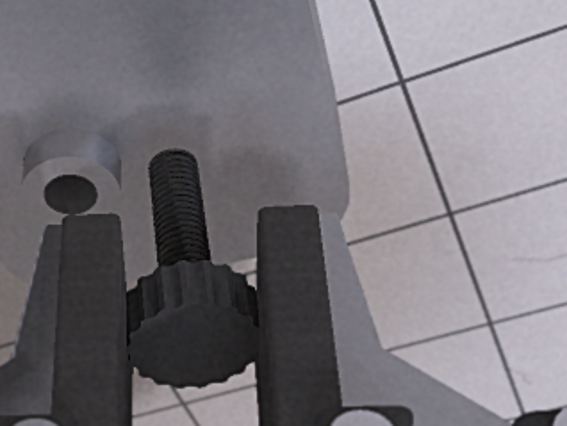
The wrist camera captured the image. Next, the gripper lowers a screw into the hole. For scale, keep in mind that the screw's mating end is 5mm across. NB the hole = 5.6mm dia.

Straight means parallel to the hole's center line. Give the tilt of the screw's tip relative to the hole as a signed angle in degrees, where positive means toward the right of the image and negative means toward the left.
-4°
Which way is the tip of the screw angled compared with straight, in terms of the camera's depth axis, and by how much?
Toward the camera, 2°
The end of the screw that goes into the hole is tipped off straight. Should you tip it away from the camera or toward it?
away
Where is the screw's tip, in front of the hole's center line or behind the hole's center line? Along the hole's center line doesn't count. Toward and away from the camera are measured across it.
in front
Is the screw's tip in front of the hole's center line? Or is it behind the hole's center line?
in front
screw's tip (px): (172, 165)
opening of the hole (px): (70, 194)
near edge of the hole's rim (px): (70, 174)
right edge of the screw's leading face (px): (197, 164)
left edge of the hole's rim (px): (43, 194)
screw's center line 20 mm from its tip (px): (191, 322)
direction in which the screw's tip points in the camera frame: [-0.02, -0.78, 0.63]
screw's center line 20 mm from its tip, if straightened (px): (176, 317)
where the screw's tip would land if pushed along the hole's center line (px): (172, 150)
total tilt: 4°
